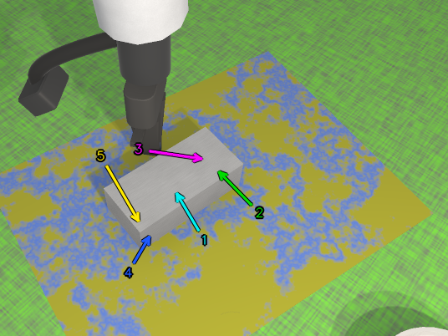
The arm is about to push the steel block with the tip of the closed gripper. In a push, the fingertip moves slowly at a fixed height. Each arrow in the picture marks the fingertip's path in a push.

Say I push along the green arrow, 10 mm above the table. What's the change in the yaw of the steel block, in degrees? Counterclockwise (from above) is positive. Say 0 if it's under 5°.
22
